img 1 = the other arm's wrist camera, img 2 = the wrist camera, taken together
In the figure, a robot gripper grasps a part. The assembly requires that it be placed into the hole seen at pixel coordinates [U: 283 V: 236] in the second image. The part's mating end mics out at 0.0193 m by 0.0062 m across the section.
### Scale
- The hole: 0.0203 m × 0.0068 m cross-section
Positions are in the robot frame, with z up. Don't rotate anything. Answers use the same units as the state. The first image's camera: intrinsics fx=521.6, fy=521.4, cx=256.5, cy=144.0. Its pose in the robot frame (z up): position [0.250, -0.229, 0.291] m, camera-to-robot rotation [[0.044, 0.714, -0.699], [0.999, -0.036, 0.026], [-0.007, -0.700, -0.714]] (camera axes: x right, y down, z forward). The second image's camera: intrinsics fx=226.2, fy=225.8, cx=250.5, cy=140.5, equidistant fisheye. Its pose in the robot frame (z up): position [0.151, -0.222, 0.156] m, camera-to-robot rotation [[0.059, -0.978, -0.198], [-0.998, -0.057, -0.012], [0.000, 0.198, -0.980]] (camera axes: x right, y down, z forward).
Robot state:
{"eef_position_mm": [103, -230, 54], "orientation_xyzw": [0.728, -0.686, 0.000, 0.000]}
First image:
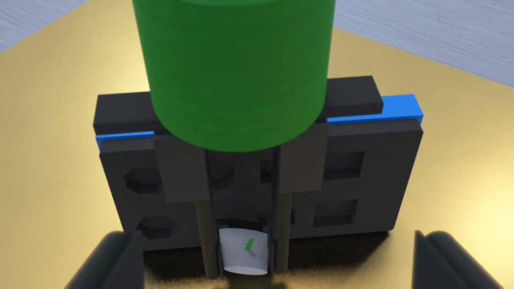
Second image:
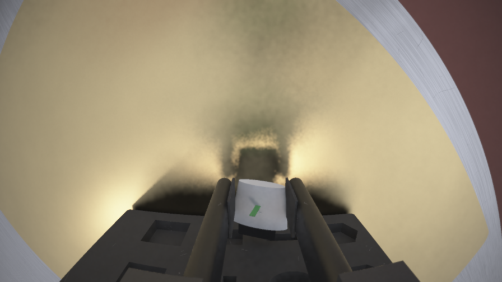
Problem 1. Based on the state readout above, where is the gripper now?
[103, -230, 54]
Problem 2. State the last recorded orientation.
[0.728, -0.686, 0.000, 0.000]
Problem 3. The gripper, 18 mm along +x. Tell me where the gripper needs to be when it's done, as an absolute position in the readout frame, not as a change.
[121, -230, 54]
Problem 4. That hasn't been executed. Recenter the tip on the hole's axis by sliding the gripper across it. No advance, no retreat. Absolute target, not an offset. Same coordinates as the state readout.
[104, -245, 49]
